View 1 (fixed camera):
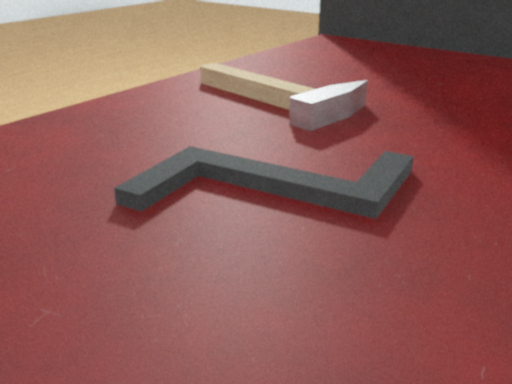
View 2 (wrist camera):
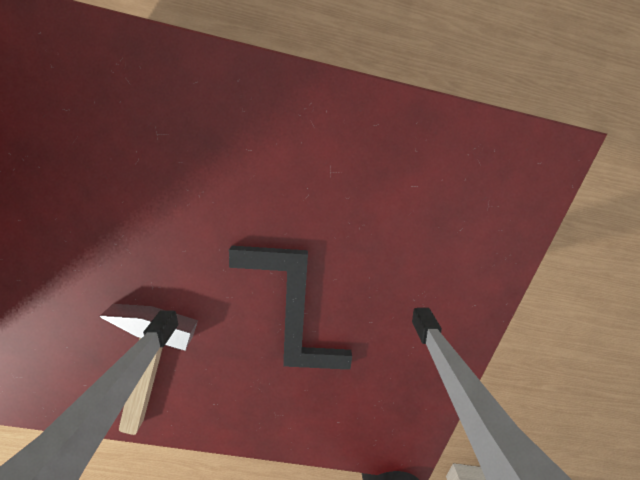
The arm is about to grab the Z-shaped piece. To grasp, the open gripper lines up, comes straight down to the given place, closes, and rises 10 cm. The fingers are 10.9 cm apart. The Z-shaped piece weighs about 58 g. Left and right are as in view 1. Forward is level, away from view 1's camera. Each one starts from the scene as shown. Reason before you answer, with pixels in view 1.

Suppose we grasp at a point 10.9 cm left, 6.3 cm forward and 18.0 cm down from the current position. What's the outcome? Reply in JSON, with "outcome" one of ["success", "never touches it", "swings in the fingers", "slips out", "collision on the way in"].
Open fingertips: (226, 211) and (293, 148)
Their height above the table: 0.8 cm
Way in: clear.
The fingers overlap it by 0.4 cm from their tips.
Width at the pads: 2.1 cm
Once gripped, the pads press on it head-on.
Weight: about 58 g
Center of mass: (273, 178), 0.5 cm horizontally from the middle of where it's gripped
The pads can hold that.
Answer: {"outcome": "success"}

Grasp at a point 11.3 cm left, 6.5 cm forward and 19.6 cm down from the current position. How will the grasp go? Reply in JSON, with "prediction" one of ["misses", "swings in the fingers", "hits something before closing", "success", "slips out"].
Open fingertips: (221, 233) and (288, 168)
Their height above the table: -0.9 cm
Way in: a finger hits the table at (226, 223).
Answer: {"prediction": "hits something before closing"}

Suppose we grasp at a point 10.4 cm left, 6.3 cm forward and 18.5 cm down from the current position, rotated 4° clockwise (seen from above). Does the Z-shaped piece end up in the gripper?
Open fingertips: (230, 217) and (305, 156)
Their height above the table: 0.2 cm
Way in: clear.
The fingers overlap it by 0.9 cm from their tips.
Width at the pads: 2.0 cm
Once gripped, the pads press on it head-on.
Weight: about 58 g
Center of mass: (273, 178), 0.2 cm horizontally from the middle of where it's gripped
The pads can hold that.
Answer: Yes.

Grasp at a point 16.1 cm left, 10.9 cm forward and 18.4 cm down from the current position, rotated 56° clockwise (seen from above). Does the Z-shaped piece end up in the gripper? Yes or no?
Open fingertips: (118, 161) and (266, 152)
Their height above the table: 0.3 cm
Way in: clear.
The fingers overlap it by 0.8 cm from their tips.
They only catch its edge, so the first finger pushes it aside.
Answer: No
